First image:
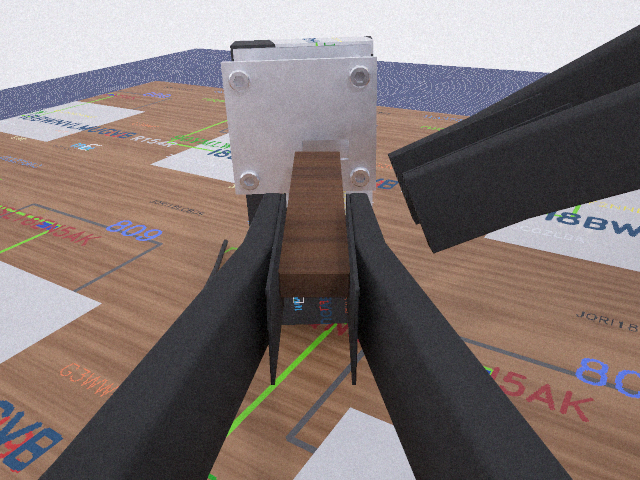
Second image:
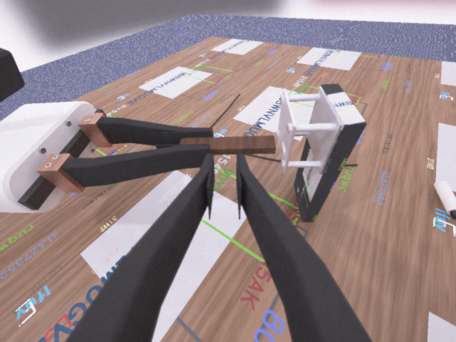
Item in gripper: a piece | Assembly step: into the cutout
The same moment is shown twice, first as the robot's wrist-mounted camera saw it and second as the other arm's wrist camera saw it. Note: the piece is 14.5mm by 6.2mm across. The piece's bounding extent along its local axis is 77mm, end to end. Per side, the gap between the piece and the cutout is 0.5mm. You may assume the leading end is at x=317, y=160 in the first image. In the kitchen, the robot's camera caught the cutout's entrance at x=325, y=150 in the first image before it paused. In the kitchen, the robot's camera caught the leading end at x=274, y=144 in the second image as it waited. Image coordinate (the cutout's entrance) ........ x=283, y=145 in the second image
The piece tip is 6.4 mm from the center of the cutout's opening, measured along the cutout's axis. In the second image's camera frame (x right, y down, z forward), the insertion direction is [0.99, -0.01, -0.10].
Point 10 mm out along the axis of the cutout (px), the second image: x=270, y=145
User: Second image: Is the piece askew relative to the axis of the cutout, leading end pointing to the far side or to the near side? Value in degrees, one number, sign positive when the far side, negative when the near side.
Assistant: 0
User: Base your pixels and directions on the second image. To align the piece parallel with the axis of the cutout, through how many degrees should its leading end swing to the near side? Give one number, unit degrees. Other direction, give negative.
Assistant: 0
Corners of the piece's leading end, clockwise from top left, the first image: x=294, y=151, x=339, y=151, x=339, y=169, x=295, y=169
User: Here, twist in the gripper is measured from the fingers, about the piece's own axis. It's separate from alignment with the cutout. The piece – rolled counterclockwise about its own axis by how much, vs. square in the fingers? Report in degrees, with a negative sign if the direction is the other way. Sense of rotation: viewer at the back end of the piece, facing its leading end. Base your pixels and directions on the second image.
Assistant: 0
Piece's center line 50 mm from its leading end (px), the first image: x=315, y=227
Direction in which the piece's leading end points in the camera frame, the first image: [0.00, -0.46, 0.89]
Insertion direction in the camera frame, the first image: [0.00, -0.46, 0.89]
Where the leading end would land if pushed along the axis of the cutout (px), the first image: x=317, y=154
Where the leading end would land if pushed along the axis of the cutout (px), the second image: x=283, y=144
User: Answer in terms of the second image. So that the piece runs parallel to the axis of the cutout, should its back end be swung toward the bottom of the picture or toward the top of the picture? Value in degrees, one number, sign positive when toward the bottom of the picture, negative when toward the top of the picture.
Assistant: 0
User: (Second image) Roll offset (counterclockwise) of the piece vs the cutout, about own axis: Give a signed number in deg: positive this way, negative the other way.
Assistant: -2
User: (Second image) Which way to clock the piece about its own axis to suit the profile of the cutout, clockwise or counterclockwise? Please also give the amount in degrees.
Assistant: Counterclockwise, 2°
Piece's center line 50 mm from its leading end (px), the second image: x=212, y=145
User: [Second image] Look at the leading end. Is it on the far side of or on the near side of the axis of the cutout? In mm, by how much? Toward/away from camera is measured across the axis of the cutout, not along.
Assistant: Far side, 2.9 mm
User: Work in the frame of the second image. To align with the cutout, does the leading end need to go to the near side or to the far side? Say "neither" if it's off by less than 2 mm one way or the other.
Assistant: Near side
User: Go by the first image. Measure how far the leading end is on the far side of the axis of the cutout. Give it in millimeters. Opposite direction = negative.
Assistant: 1.4
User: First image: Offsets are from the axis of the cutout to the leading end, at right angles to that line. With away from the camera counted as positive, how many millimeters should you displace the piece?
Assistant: -1.4 mm
